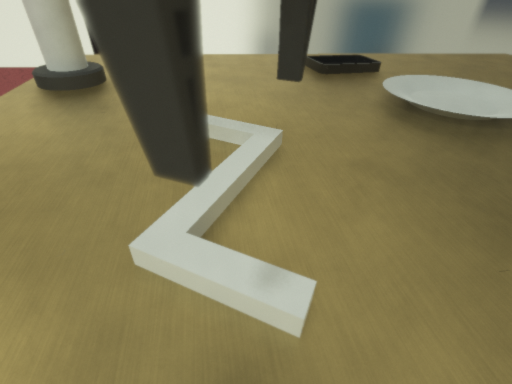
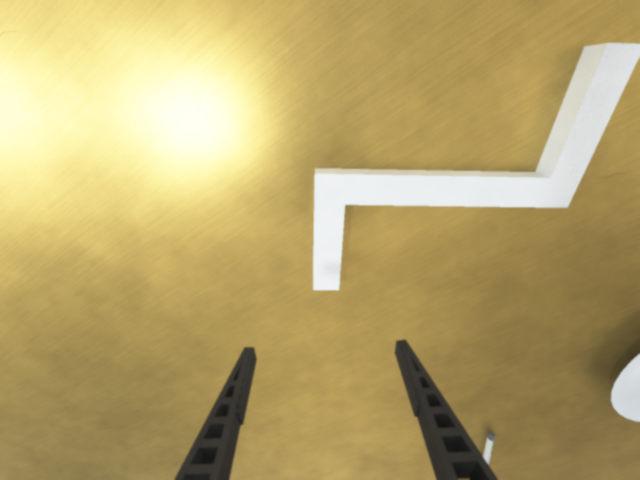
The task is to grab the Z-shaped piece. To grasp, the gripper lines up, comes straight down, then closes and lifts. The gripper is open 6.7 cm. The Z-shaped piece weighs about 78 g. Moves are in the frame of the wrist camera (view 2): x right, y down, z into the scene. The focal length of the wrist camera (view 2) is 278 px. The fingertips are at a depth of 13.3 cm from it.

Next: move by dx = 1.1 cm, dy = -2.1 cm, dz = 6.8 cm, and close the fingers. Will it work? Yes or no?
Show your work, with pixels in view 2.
Open fingertips: (293, 285) and (385, 281)
Their height above the table: 2.2 cm
Way in: clear.
Between the pads: nothing. They close 0.8 cm short of it.
Answer: No

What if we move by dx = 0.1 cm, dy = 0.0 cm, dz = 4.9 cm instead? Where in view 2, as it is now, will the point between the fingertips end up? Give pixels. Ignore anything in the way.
(324, 320)

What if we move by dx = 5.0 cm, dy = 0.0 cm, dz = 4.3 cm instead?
(403, 323)

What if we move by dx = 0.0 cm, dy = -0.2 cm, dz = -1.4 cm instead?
(326, 358)

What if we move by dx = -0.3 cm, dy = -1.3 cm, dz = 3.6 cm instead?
(318, 305)

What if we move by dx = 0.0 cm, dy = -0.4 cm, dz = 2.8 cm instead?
(324, 324)

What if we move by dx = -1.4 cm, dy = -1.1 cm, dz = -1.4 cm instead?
(293, 335)

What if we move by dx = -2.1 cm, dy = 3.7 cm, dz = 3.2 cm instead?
(288, 391)

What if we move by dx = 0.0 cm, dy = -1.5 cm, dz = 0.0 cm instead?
(325, 318)
